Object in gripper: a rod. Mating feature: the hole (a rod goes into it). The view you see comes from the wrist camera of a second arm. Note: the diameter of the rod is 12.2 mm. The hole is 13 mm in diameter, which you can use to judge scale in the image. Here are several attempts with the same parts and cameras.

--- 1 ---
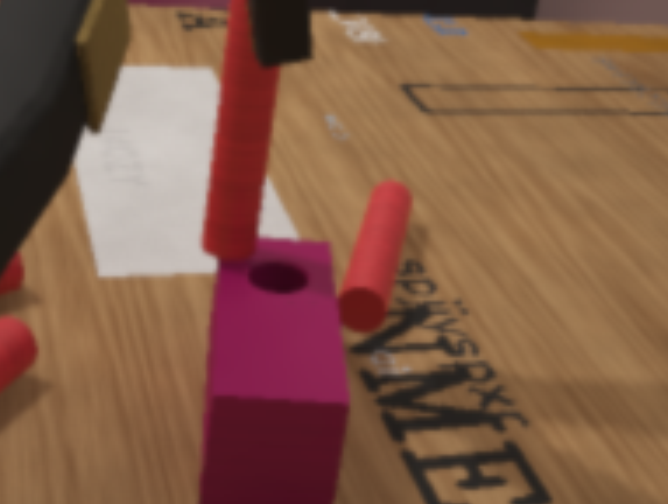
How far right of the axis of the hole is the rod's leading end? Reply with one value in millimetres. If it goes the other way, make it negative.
-11.4
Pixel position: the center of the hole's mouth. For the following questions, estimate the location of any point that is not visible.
x=277, y=276
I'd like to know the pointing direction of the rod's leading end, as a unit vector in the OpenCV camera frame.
[-0.14, 0.96, 0.25]

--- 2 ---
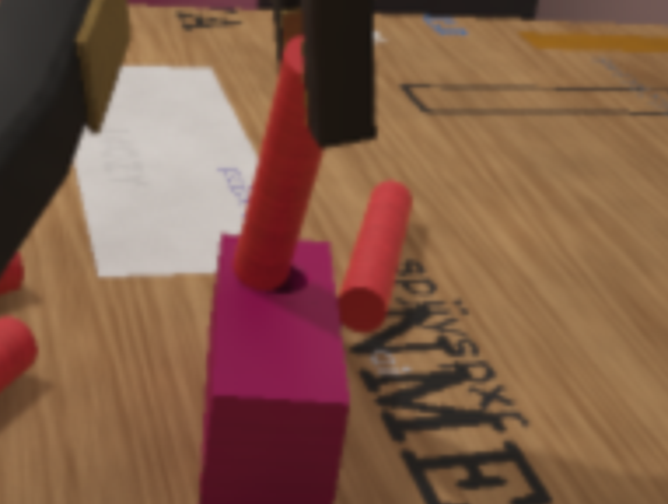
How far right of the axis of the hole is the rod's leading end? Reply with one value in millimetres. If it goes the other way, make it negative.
-3.9
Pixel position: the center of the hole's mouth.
x=277, y=276
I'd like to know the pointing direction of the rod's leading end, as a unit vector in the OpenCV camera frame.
[-0.23, 0.79, 0.57]

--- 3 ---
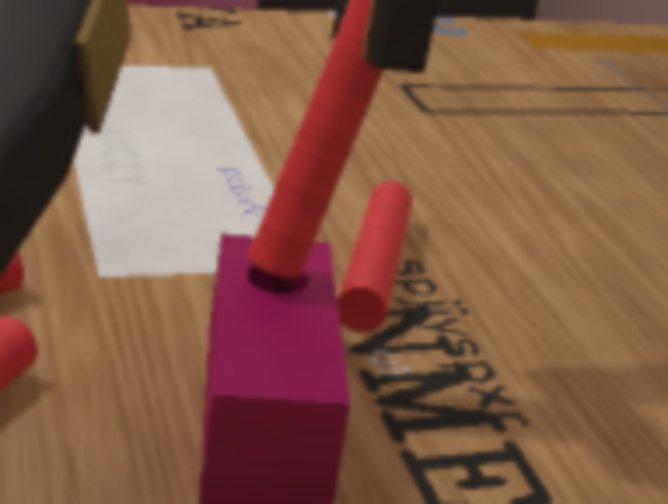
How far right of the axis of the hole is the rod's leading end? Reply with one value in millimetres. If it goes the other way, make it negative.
-1.2
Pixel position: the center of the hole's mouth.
x=277, y=276
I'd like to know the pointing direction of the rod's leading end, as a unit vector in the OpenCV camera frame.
[-0.38, 0.93, -0.01]

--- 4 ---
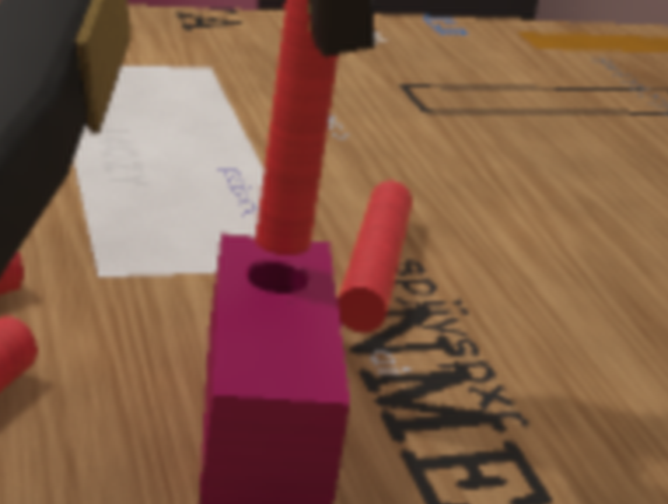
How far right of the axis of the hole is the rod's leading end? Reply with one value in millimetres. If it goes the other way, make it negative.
0.0
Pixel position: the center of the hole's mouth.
x=277, y=276
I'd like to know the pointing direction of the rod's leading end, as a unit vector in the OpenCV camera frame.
[-0.14, 0.96, 0.25]

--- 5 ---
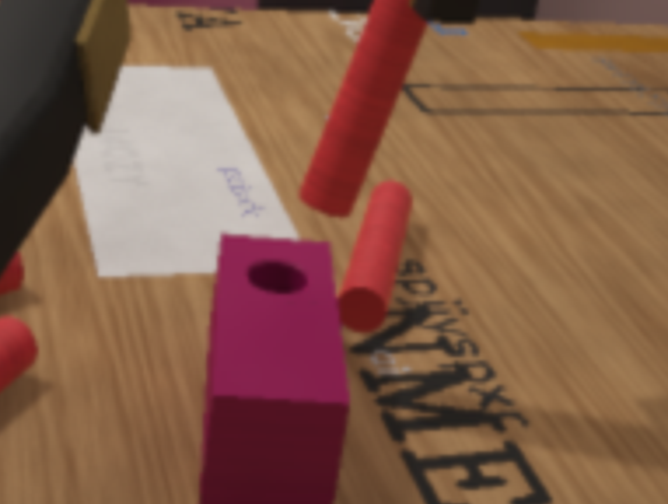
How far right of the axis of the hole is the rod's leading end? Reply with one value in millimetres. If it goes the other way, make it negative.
7.7
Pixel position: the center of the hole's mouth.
x=277, y=276
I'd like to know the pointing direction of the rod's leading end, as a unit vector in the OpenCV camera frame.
[-0.36, 0.92, 0.17]

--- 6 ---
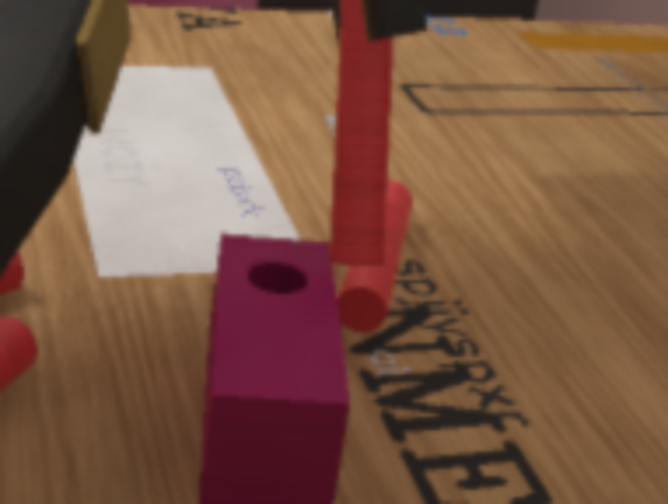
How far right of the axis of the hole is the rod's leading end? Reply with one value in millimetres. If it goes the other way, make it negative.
16.3
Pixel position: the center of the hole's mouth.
x=277, y=276
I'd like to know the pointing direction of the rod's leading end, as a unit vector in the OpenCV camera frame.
[-0.04, 0.98, -0.17]

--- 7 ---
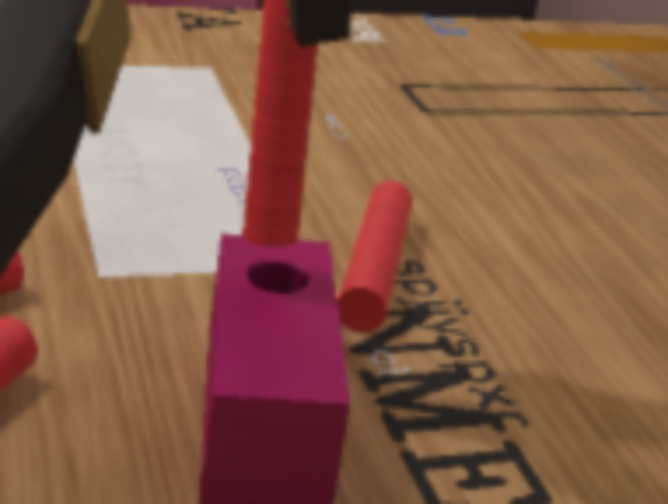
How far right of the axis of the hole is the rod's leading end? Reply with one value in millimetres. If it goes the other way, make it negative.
-2.8
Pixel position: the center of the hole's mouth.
x=277, y=276
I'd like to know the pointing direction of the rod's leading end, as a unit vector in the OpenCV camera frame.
[-0.10, 0.99, 0.12]

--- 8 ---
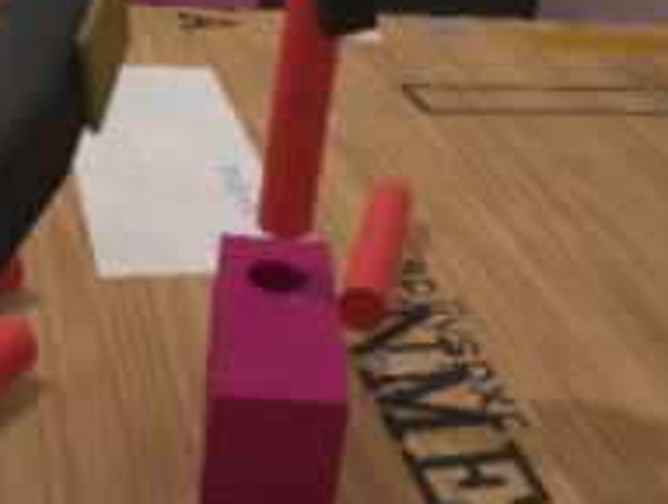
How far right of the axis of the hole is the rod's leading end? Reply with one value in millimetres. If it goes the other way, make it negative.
-0.2
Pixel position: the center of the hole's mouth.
x=277, y=276
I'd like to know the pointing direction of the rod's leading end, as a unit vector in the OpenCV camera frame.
[-0.15, 0.96, 0.25]
